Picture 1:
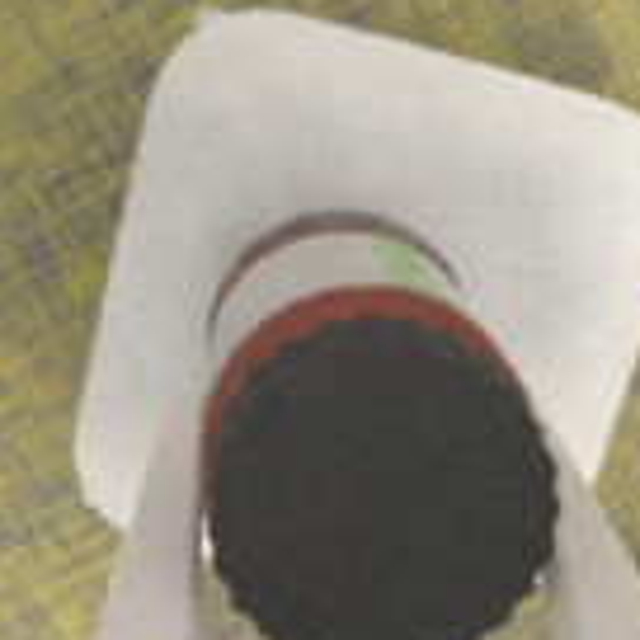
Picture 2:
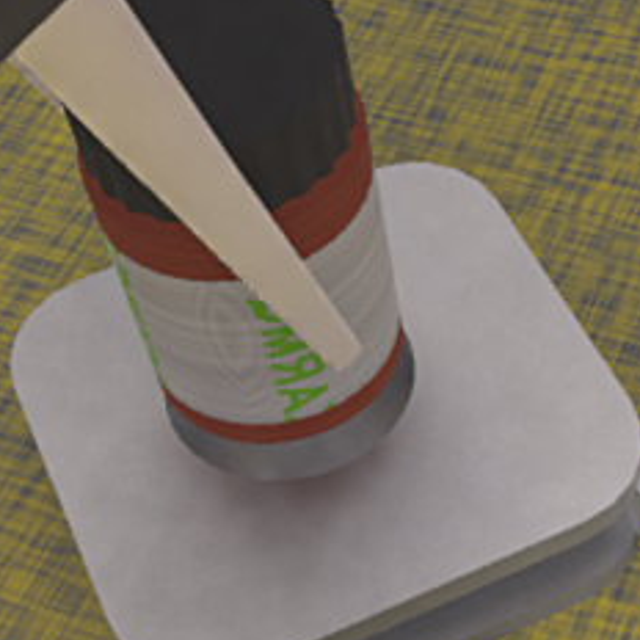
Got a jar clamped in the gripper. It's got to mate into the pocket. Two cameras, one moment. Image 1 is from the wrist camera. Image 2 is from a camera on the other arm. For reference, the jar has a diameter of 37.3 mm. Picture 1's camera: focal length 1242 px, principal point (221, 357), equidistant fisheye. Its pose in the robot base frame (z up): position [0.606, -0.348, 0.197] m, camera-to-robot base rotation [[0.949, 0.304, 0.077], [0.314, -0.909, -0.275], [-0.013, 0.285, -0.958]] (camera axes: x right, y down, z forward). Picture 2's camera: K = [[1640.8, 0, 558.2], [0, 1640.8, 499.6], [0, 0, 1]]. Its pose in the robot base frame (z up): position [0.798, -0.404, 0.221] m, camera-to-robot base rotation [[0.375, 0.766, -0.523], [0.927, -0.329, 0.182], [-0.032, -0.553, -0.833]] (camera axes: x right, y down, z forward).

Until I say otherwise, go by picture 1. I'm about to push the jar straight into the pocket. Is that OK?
Yes. It's lined up and straight, so push it straight in.

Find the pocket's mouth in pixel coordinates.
(339, 340)

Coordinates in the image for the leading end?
(339, 352)

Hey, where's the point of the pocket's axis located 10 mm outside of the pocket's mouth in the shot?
(345, 360)

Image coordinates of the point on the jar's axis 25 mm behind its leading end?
(355, 409)

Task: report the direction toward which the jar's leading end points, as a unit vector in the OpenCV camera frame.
[0.01, -0.28, 0.96]

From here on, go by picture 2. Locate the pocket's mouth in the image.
(290, 376)

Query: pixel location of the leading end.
(281, 351)

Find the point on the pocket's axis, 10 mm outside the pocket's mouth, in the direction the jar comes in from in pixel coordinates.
(278, 335)

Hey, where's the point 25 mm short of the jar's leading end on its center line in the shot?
(250, 238)

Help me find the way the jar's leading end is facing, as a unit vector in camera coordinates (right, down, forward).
[0.03, 0.55, 0.83]

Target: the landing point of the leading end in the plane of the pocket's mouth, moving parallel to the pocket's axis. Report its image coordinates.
(288, 375)

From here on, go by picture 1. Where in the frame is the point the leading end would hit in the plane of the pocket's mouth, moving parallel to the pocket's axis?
(336, 340)
